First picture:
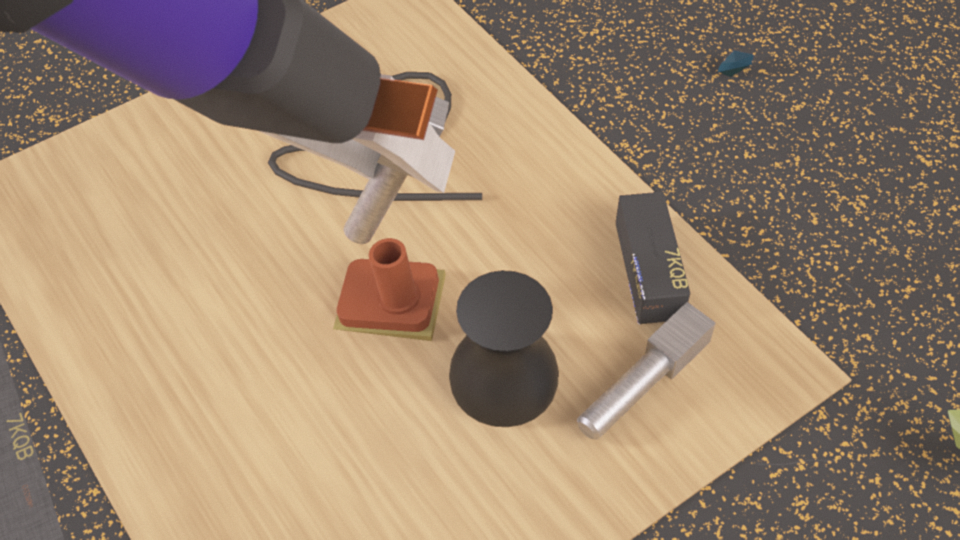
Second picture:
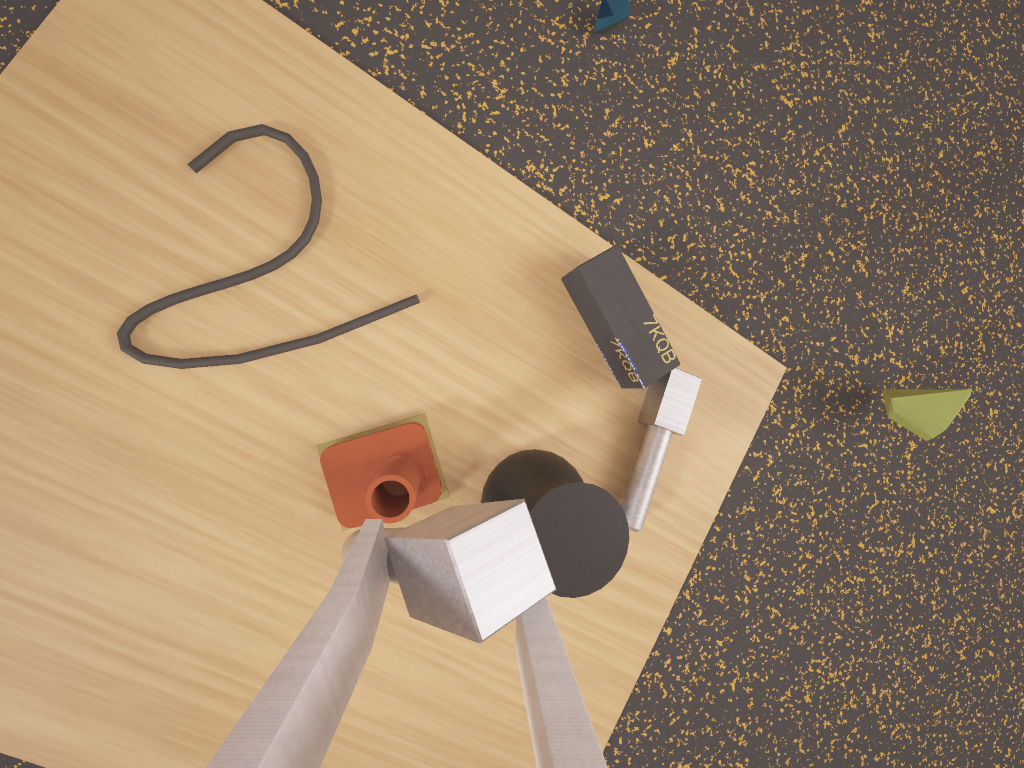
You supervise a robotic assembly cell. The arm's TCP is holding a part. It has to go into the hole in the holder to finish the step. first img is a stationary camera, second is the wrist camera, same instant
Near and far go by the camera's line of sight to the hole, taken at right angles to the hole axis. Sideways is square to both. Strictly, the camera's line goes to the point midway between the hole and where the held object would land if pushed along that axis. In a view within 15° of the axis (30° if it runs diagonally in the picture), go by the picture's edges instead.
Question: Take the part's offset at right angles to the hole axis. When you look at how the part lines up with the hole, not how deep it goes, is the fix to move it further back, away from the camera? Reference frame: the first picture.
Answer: Yes
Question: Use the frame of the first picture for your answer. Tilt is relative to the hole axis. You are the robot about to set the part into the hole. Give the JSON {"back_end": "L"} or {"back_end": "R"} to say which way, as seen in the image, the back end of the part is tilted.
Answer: {"back_end": "R"}
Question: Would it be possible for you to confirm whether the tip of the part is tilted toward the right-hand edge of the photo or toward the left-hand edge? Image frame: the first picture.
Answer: It is tilted toward the left-hand edge.
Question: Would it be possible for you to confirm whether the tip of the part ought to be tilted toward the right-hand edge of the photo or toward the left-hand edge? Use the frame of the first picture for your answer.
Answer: It ought to be tilted toward the right-hand edge.
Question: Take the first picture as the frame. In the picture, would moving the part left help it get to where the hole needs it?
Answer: No
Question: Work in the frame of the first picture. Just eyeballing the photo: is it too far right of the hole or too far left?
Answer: It's too far left.
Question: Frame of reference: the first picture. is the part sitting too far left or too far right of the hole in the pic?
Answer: too far left
